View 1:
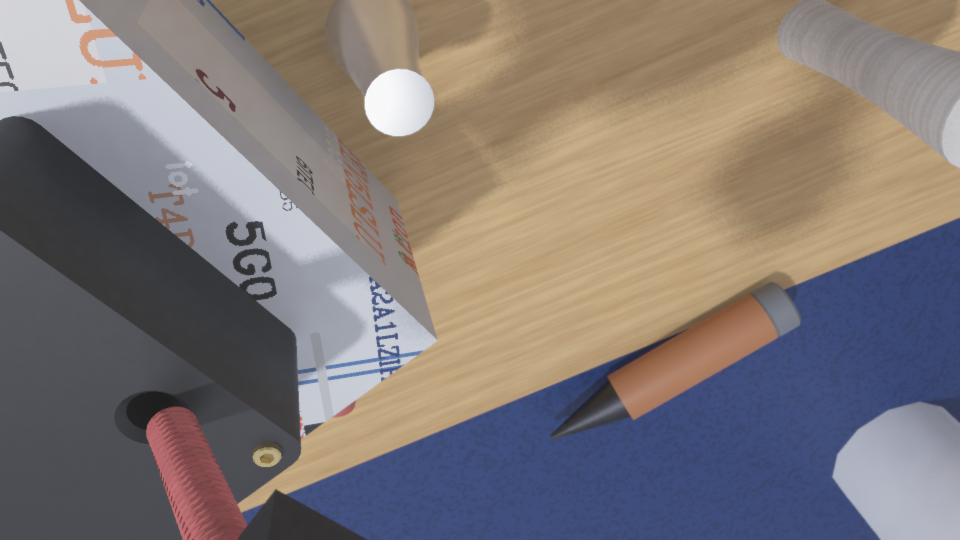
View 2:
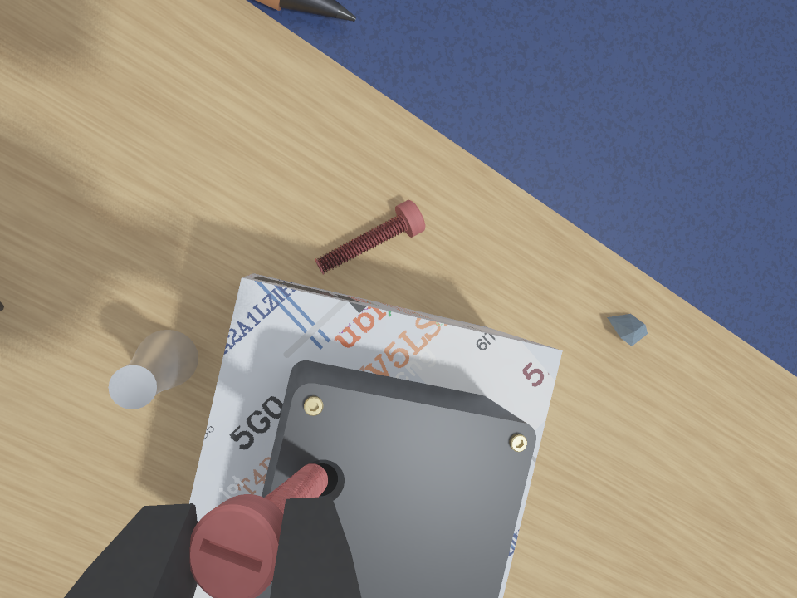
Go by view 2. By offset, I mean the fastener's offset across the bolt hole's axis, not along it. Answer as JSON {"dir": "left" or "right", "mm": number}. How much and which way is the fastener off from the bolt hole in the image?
{"dir": "left", "mm": 2.0}
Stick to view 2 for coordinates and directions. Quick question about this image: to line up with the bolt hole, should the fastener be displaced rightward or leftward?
It should be displaced rightward.
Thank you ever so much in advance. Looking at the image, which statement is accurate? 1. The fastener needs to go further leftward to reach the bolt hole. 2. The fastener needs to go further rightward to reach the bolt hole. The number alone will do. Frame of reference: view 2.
2
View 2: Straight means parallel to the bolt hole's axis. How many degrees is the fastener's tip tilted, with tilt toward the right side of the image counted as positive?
17°
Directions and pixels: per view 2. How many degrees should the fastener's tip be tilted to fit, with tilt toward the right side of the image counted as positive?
-17°
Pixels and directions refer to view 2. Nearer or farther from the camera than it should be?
nearer
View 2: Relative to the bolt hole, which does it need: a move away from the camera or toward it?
away
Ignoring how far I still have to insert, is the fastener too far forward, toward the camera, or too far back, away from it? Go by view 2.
It's too far forward.
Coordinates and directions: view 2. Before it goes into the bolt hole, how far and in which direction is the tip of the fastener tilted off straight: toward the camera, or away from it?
12° away from the camera
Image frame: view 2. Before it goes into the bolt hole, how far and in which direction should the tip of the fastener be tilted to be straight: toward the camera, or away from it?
12° toward the camera
